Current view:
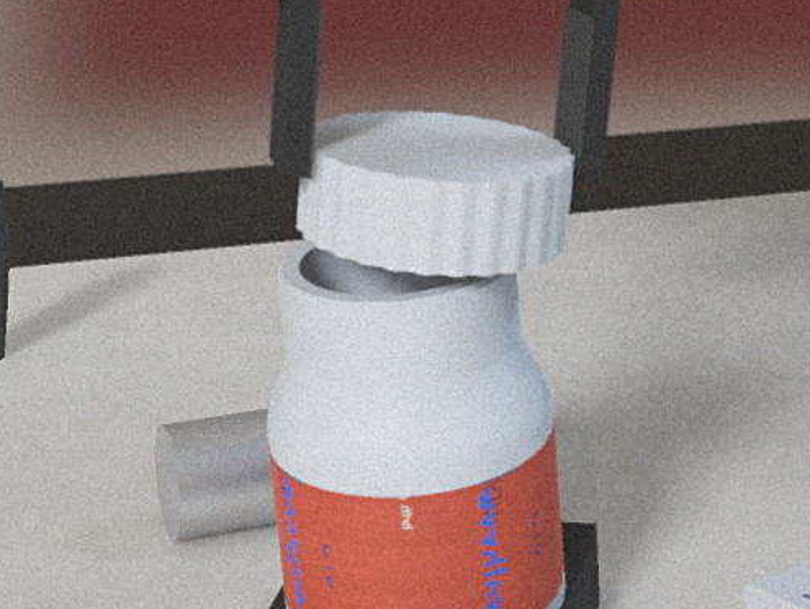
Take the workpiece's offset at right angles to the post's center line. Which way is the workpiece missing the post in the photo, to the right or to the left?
It's missing it to the right.
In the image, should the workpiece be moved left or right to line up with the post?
Left
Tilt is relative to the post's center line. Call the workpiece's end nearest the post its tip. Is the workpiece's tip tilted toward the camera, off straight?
Yes.
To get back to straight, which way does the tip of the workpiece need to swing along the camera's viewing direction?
Away from the camera
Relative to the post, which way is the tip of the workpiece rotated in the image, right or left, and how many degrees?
Left, 9 degrees
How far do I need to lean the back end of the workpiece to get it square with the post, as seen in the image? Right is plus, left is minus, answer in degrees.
-9°
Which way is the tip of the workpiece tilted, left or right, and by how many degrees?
Left, 9 degrees
